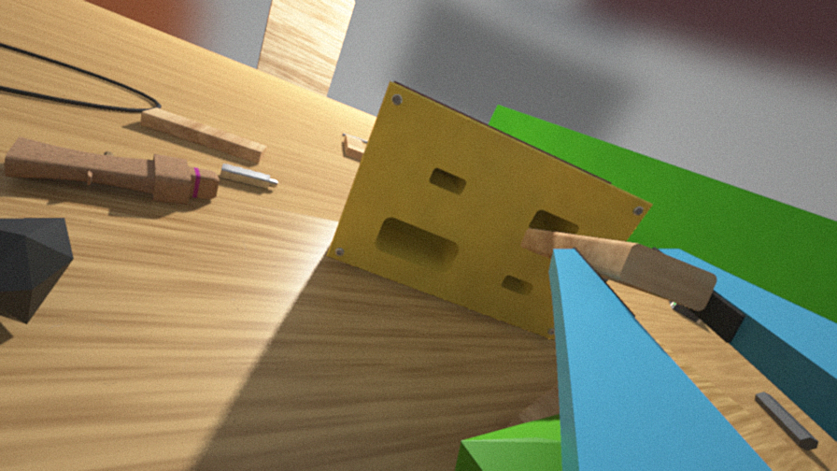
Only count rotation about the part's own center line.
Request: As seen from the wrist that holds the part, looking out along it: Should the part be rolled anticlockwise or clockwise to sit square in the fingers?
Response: anticlockwise

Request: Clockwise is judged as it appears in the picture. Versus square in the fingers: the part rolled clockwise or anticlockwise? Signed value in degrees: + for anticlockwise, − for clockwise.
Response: -22

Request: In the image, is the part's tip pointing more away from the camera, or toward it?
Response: away

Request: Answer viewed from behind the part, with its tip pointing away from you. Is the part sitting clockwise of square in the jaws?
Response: yes
